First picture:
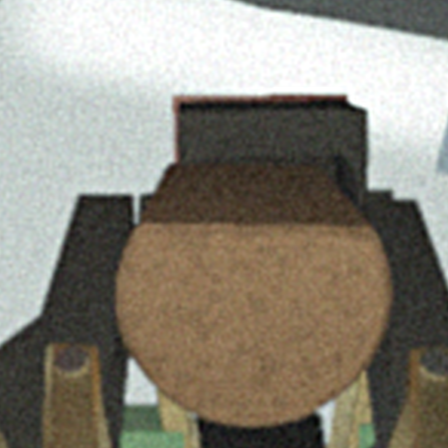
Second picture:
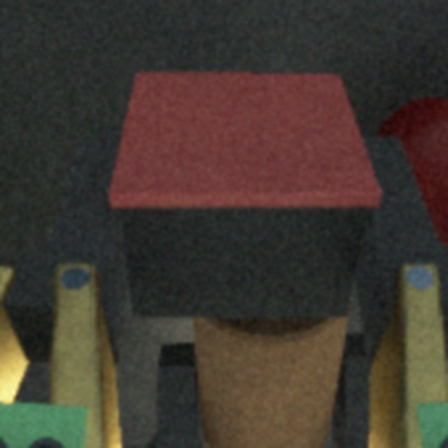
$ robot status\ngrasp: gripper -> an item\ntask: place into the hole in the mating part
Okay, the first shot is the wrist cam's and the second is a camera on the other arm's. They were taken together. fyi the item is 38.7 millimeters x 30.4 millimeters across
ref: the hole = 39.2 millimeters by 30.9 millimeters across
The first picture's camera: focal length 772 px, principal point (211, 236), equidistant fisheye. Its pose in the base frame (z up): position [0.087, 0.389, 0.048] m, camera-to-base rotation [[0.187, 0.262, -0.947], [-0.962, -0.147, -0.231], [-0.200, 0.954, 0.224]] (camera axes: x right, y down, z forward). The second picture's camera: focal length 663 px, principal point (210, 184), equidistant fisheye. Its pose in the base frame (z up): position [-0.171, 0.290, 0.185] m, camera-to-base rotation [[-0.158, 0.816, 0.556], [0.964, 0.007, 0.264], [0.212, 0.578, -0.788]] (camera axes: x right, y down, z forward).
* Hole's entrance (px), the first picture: (274, 205)
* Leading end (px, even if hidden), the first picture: (241, 214)
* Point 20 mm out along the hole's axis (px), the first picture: (285, 225)
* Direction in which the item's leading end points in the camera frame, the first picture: [0.01, -0.23, 0.97]
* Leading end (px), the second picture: (271, 277)
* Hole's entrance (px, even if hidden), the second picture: (237, 248)
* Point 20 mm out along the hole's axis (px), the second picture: (235, 310)
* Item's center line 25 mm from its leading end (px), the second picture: (268, 345)
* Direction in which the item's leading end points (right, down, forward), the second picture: [-0.04, -0.80, -0.60]
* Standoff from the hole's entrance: 9.0 mm
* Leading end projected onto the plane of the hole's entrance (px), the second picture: (273, 248)
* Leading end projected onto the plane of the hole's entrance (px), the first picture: (239, 205)
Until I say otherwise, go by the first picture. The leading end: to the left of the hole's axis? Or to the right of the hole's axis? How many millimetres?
8.1 mm left
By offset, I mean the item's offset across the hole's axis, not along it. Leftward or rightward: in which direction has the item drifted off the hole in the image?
Leftward
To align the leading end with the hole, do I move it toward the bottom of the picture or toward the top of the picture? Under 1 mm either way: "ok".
ok
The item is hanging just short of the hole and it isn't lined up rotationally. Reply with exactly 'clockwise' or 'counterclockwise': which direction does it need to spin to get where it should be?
counterclockwise
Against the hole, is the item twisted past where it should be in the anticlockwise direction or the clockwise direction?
clockwise
